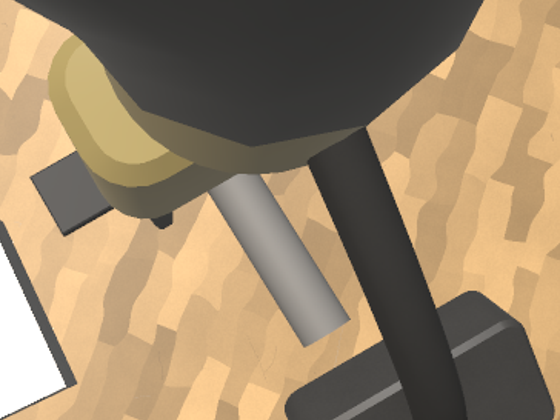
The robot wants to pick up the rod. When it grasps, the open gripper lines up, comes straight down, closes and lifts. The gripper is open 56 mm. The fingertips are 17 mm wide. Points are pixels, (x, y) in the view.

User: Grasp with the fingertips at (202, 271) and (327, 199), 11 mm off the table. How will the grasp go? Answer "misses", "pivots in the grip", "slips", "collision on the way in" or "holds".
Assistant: holds
